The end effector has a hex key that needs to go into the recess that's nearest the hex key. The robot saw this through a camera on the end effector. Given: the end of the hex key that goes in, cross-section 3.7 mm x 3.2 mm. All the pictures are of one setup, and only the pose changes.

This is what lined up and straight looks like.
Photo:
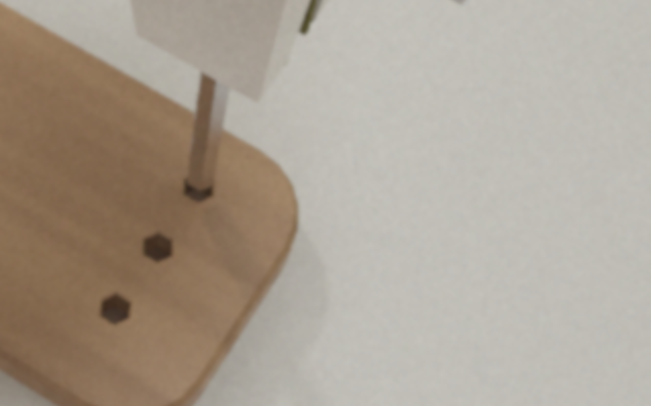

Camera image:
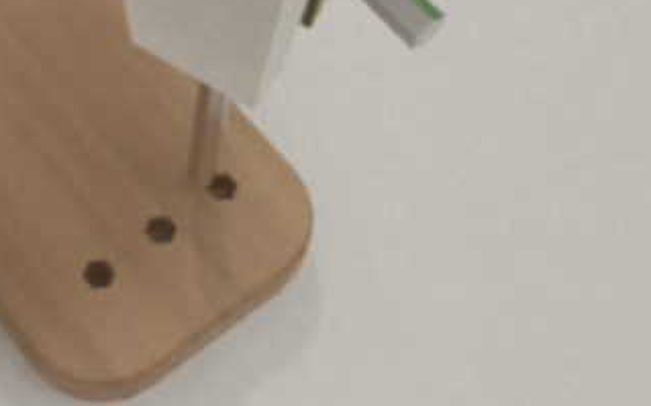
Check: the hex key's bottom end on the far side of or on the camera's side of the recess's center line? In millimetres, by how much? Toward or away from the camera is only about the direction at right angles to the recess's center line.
0.0 mm

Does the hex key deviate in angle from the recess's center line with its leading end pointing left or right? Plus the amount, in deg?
0°

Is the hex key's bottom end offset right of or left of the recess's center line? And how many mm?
Left, 2.7 mm

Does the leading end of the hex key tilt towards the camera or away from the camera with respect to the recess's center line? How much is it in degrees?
0°

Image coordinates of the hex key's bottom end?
(201, 174)

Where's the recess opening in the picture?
(221, 186)

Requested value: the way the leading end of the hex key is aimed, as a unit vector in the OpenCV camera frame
[-0.01, 0.38, 0.93]

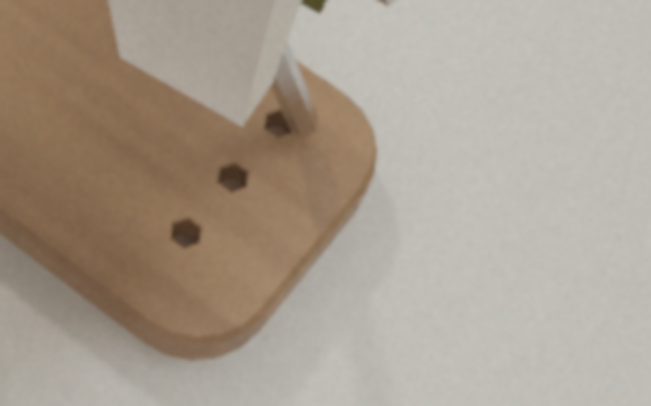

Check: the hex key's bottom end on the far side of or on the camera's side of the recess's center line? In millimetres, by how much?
Camera's side, 0.5 mm

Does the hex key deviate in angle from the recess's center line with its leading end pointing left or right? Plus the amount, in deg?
Right, 14°

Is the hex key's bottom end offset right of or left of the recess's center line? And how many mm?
Right, 3.0 mm

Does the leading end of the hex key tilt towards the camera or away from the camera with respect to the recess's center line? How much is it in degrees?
Away, 10°

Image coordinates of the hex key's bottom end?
(304, 124)

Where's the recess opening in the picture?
(279, 123)

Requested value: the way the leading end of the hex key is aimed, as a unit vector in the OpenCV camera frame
[0.28, 0.28, 0.92]

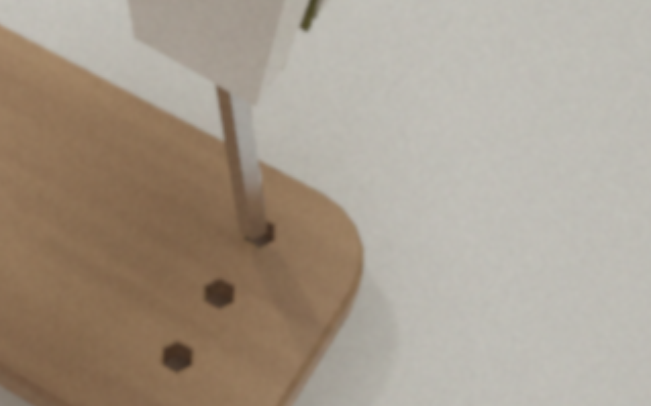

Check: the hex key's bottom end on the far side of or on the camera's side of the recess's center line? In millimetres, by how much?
Camera's side, 0.5 mm

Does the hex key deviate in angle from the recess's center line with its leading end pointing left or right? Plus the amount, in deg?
Right, 7°

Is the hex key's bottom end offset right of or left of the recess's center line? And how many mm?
Left, 0.9 mm

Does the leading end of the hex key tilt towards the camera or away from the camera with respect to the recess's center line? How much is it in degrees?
Towards, 5°

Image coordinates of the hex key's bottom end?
(253, 227)

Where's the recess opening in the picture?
(260, 232)

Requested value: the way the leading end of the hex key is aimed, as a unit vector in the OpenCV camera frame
[0.16, 0.52, 0.84]
